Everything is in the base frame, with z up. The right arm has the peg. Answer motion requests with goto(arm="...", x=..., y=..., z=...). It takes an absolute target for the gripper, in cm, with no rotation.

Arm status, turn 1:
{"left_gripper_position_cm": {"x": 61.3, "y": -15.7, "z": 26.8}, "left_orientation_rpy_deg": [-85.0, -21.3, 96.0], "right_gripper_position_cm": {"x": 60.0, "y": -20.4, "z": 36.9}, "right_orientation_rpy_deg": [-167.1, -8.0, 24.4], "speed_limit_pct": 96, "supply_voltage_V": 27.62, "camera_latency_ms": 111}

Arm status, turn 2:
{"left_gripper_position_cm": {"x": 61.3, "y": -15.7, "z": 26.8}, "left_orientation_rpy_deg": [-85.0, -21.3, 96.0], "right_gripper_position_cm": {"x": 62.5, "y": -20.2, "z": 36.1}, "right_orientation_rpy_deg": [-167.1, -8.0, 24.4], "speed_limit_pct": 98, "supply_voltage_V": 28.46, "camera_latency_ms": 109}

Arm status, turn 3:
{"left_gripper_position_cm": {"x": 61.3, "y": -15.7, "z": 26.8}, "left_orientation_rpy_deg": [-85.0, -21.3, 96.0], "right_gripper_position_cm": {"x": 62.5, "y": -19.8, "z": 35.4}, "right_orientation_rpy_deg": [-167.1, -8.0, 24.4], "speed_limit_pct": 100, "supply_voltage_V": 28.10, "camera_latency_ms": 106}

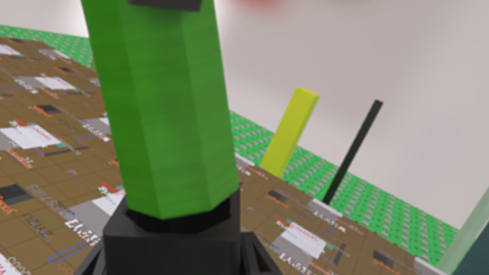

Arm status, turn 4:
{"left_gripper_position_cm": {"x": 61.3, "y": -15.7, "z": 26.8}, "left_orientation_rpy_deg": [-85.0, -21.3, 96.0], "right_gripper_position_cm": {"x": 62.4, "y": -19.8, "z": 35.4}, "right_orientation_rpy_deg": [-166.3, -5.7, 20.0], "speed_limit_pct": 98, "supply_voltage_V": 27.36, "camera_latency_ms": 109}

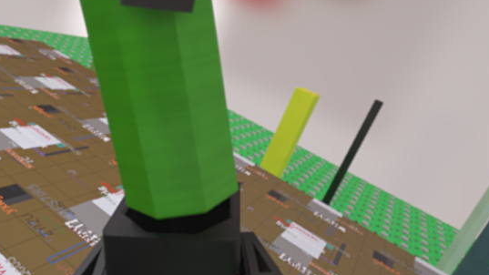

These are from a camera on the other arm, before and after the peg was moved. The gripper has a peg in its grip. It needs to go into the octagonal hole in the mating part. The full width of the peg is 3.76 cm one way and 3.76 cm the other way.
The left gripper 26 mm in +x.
goto(arm="left", x=63.9, y=-15.7, z=26.8)
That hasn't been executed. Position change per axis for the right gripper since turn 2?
{"x": -0.1, "y": 0.4, "z": -0.7}
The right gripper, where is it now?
{"x": 62.4, "y": -19.8, "z": 35.4}
